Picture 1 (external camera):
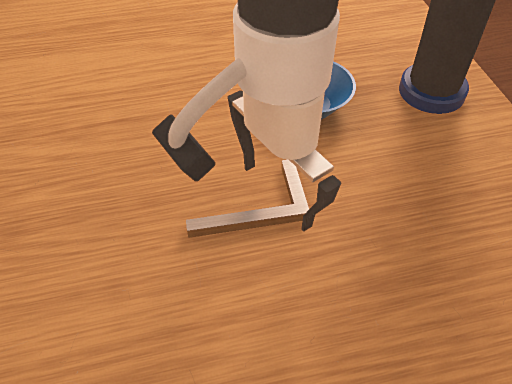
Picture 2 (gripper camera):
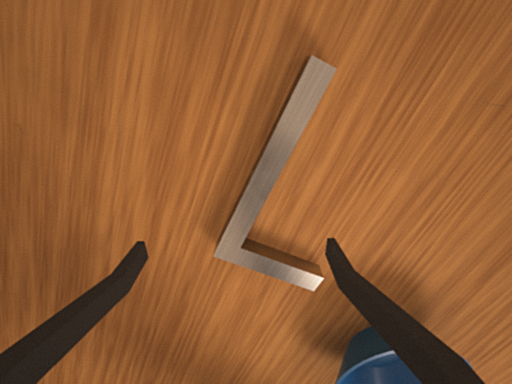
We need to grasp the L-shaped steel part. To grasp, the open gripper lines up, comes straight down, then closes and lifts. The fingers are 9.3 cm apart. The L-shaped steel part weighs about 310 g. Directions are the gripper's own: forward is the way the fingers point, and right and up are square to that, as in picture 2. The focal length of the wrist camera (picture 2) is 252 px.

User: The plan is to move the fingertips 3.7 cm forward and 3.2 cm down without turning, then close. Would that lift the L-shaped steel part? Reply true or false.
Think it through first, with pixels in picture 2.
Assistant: Open fingertips: (176, 251) and (308, 249)
Their height above the table: 0.9 cm
Way in: clear.
The fingers overlap it by 0.5 cm from their tips.
Width at the pads: 4.2 cm
Once gripped, the pads press on it about 20° from head-on.
Weight: about 310 g
Center of mass: (269, 207), 4.0 cm horizontally from the middle of where it's gripped
The pads can hold that.
Answer: true

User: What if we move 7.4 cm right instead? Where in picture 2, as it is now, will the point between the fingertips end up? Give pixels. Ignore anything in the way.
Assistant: (379, 245)
